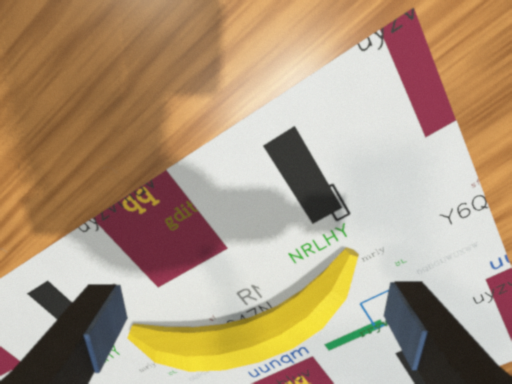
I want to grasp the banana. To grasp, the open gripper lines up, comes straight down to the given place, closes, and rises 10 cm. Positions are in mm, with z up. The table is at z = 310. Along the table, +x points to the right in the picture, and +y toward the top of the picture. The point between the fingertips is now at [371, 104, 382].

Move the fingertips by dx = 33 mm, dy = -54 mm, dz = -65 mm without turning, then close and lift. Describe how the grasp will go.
It's held firmly, and lifts cleanly.

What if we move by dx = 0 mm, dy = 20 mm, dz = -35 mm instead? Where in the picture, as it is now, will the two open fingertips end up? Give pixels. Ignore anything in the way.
[151, 203] and [358, 201]

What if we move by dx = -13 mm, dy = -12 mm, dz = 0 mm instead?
[93, 327] and [343, 325]

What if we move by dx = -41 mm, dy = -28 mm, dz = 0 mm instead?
[25, 362] and [262, 359]

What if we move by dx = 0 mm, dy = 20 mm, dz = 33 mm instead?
[42, 338] and [469, 333]
